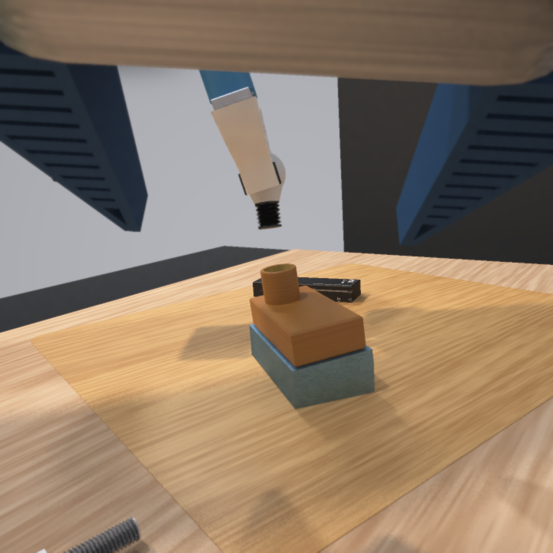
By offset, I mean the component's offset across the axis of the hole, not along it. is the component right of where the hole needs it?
no
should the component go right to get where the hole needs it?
yes
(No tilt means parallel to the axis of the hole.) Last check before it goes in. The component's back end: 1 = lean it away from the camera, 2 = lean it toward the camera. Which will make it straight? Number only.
2
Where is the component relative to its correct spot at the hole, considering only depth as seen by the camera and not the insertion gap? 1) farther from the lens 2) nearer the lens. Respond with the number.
1
